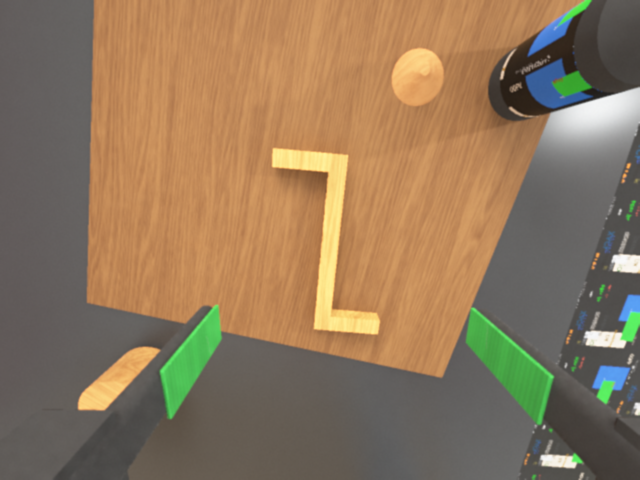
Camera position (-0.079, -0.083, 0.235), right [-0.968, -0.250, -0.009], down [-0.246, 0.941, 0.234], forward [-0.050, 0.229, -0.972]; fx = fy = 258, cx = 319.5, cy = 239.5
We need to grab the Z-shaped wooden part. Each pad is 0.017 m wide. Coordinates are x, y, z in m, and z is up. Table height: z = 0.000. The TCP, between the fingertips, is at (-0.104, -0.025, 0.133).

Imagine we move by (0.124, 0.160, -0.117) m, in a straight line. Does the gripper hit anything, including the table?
Yes.

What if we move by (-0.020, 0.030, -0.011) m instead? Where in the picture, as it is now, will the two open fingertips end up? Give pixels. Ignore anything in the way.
(256, 370) and (470, 373)

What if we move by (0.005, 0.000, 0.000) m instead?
(209, 319) and (458, 322)

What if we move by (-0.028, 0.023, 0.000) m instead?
(271, 377) and (506, 380)

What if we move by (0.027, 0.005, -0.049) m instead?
(207, 276) and (381, 278)

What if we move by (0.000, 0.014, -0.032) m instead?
(236, 313) and (427, 315)

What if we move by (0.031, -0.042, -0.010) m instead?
(173, 210) and (424, 212)

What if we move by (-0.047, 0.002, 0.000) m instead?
(322, 349) and (565, 352)

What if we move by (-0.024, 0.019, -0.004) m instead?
(266, 363) and (495, 366)
